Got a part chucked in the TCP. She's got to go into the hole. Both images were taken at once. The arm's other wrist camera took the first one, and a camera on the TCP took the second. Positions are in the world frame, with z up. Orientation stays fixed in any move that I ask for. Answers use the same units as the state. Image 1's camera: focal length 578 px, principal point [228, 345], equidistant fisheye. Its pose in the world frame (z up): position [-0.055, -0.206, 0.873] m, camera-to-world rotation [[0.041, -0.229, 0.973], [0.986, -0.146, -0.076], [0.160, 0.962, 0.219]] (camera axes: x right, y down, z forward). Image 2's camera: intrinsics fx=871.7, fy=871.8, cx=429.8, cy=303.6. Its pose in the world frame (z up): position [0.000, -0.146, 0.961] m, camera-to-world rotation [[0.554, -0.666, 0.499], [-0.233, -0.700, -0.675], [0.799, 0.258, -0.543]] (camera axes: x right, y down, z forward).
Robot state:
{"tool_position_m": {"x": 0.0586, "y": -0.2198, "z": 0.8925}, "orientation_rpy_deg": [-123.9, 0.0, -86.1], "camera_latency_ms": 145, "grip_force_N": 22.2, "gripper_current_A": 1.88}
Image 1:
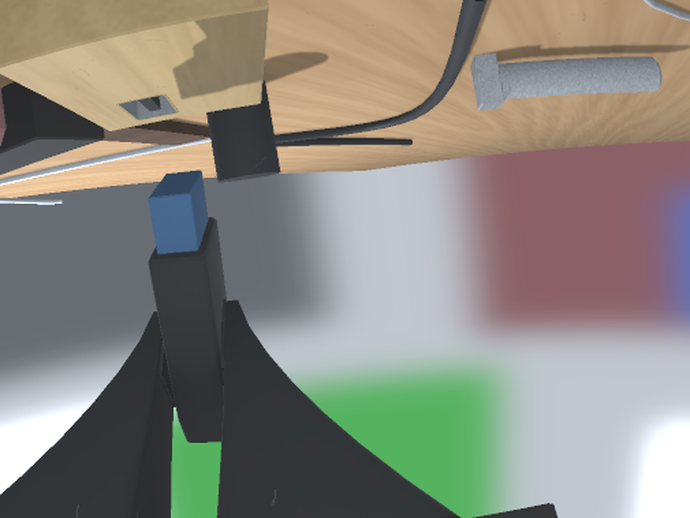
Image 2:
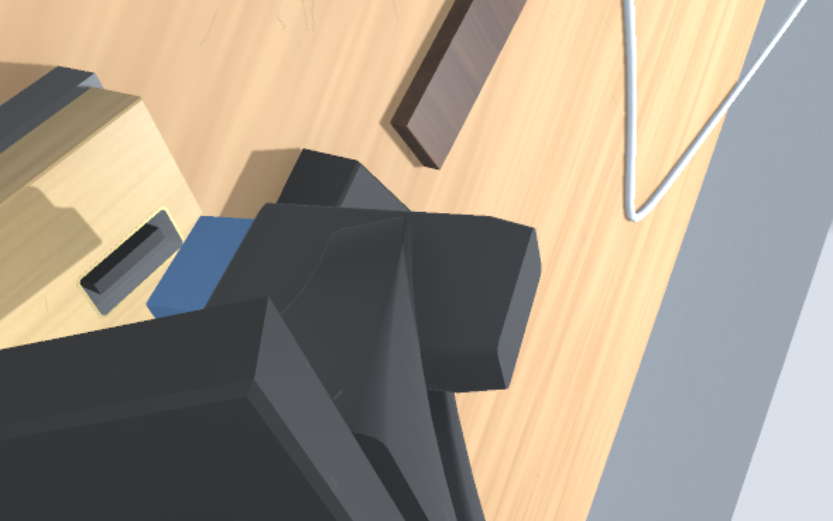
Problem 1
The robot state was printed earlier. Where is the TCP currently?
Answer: {"x": 0.0586, "y": -0.2198, "z": 0.8925}

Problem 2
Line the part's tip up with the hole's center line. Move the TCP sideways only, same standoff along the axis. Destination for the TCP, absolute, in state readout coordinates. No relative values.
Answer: {"x": 0.0592, "y": -0.2224, "z": 0.8925}
